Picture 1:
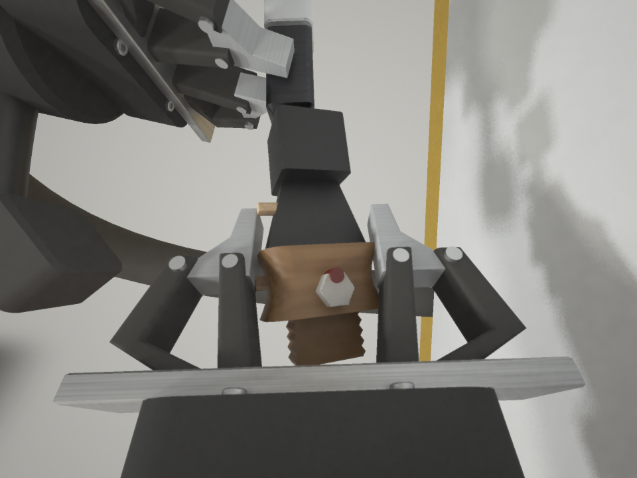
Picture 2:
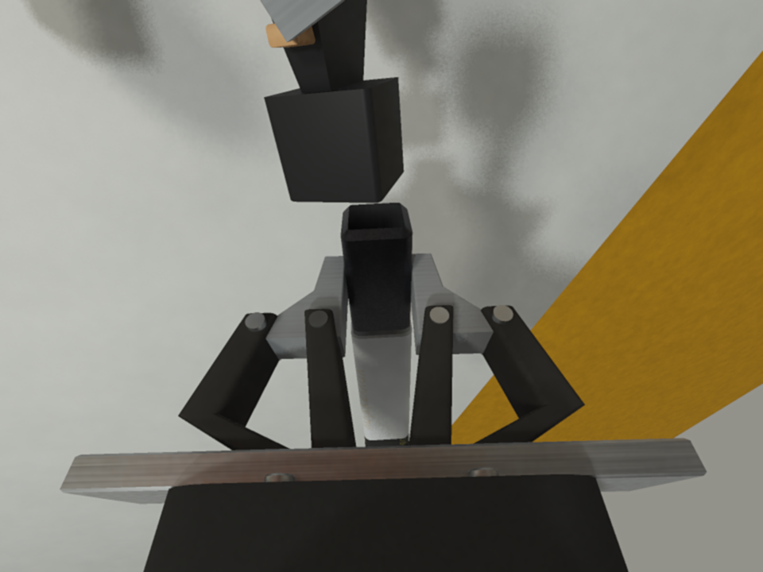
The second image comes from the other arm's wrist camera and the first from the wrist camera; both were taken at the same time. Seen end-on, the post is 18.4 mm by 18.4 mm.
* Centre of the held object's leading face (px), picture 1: (302, 128)
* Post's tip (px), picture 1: (292, 121)
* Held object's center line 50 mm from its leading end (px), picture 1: (316, 259)
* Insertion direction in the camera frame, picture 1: [-0.03, -0.99, 0.14]
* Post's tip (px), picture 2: (375, 215)
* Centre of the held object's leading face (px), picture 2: (350, 185)
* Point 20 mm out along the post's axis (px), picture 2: (371, 135)
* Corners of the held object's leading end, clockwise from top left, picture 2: (288, 202), (327, 172), (405, 171), (381, 203)
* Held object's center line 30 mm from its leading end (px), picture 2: (329, 46)
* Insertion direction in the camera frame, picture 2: [0.03, 0.78, 0.62]
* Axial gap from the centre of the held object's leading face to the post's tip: 6.6 mm
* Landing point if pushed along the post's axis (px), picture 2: (352, 208)
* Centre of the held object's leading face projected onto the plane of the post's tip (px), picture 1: (302, 111)
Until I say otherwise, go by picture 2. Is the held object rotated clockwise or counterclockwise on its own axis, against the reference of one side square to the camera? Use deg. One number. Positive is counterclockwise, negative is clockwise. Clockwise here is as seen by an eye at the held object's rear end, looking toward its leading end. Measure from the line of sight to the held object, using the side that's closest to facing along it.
-24
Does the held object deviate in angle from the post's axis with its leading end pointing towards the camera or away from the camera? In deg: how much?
Towards, 4°
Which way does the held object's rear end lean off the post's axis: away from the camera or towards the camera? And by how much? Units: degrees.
Away, 4°
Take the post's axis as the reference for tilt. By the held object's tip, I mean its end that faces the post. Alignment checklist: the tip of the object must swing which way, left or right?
left
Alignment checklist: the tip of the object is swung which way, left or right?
right
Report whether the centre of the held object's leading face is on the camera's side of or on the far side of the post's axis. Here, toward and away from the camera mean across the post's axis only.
Far side
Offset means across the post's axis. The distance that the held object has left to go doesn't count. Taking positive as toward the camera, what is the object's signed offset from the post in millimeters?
-4.7 mm
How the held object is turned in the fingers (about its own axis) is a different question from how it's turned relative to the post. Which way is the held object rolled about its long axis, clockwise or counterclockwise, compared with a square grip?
Clockwise
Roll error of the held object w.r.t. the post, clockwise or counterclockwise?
Clockwise
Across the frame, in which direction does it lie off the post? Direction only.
left
